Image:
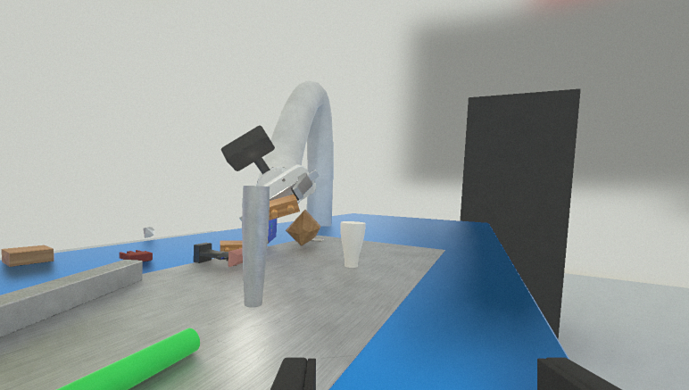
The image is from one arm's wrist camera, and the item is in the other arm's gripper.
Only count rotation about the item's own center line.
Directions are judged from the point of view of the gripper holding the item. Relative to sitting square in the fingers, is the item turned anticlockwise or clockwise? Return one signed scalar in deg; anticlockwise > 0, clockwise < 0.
16.6
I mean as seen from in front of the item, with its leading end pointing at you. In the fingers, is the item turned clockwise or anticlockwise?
Clockwise
